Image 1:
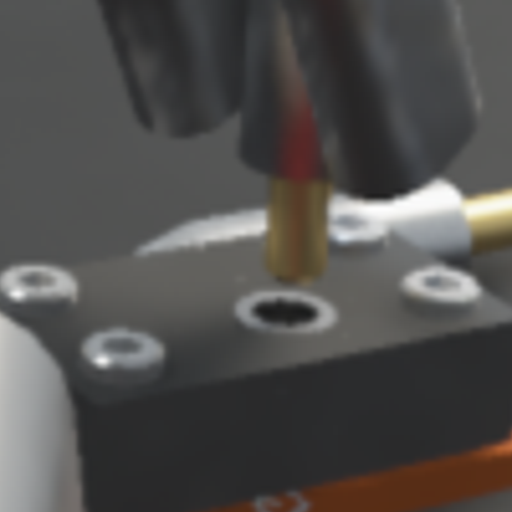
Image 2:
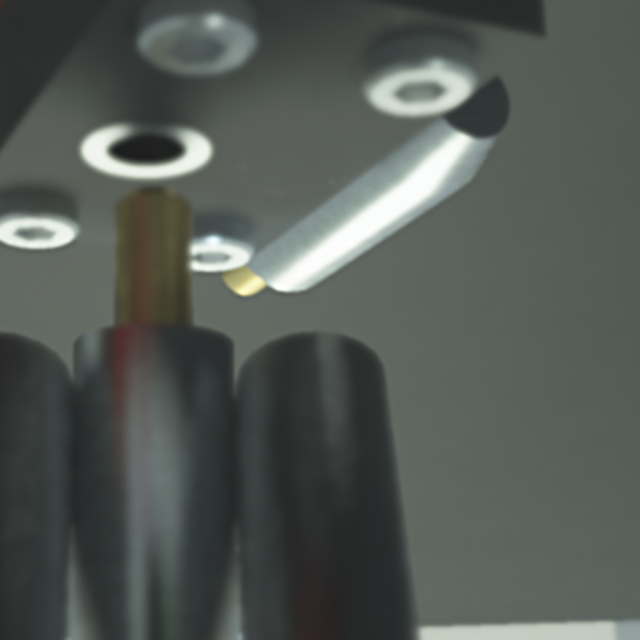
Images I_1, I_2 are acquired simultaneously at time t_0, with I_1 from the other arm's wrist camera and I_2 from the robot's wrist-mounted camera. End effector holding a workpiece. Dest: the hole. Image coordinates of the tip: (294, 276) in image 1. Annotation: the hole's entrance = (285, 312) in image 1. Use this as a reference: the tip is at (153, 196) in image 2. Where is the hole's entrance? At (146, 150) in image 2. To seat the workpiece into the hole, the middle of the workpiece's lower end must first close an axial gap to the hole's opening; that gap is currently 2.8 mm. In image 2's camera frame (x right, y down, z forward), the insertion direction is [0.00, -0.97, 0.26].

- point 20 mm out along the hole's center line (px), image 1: (299, 97)
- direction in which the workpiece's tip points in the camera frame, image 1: [-0.08, 0.91, 0.41]
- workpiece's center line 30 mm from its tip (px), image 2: (154, 623)
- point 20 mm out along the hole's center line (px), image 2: (146, 427)
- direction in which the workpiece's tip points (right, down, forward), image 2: [0.00, -0.97, 0.25]
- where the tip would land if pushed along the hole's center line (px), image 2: (153, 159)
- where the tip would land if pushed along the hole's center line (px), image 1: (292, 305)
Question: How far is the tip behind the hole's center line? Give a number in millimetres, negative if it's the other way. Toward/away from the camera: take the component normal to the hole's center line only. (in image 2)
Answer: 1.6
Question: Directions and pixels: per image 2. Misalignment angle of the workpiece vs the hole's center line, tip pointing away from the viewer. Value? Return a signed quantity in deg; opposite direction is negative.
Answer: -1
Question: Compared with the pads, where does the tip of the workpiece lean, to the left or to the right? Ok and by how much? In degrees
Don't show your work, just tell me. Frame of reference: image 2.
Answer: 0°
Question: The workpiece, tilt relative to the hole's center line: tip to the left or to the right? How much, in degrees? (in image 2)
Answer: 0°
